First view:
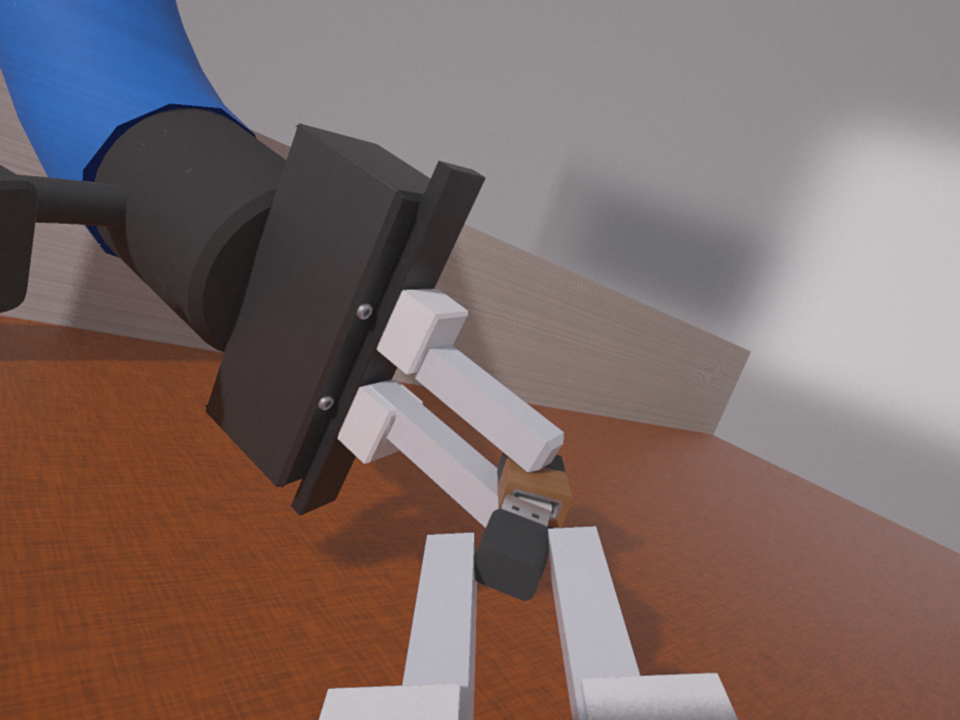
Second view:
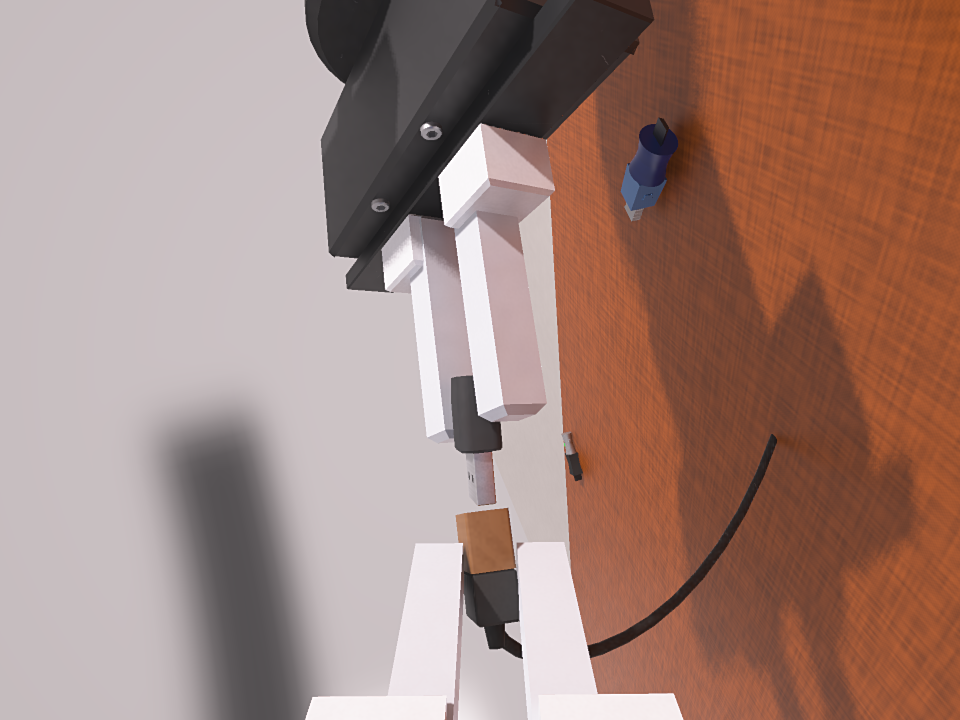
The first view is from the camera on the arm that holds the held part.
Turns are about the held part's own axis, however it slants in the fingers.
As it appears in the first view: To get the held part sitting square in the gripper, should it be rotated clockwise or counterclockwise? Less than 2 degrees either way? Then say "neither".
Counterclockwise

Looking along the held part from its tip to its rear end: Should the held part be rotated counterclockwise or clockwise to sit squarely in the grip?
Clockwise

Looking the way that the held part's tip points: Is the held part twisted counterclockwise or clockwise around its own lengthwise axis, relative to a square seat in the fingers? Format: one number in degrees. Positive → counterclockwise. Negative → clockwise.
-21
